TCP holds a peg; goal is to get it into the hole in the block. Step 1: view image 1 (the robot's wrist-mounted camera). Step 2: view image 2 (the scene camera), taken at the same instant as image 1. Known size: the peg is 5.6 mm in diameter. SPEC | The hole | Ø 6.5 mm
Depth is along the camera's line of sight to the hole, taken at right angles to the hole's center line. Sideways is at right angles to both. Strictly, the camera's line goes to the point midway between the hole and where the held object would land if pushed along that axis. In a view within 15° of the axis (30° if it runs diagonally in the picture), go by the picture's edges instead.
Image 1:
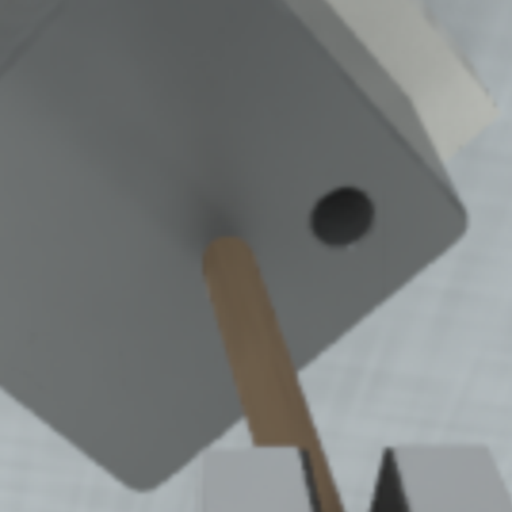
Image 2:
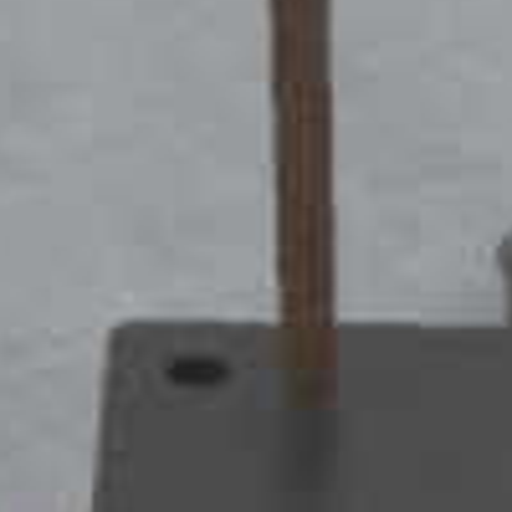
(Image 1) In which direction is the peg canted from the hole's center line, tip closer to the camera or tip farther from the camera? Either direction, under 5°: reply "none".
none
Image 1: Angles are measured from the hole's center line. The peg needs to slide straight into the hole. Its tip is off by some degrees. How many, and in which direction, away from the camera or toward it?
2 degrees, away from the camera.
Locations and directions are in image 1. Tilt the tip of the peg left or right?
Right
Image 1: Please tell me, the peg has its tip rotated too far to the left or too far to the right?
Too far to the left.
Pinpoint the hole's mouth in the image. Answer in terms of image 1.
(343, 219)
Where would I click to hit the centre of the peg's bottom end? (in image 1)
(224, 252)
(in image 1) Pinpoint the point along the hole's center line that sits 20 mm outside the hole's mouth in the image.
(381, 321)
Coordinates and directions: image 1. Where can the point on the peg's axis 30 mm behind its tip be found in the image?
(274, 406)
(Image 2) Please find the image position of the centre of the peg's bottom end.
(309, 398)
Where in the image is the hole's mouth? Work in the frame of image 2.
(199, 369)
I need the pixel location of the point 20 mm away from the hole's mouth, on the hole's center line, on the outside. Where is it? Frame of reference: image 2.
(201, 185)
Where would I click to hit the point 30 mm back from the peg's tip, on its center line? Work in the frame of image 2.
(302, 118)
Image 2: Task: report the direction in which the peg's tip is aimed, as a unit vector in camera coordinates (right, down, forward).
[0.00, 0.90, 0.43]
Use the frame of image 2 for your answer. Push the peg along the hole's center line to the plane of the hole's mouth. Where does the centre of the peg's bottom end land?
(309, 400)
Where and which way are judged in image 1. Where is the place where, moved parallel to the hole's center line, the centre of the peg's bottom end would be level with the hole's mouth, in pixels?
(224, 251)
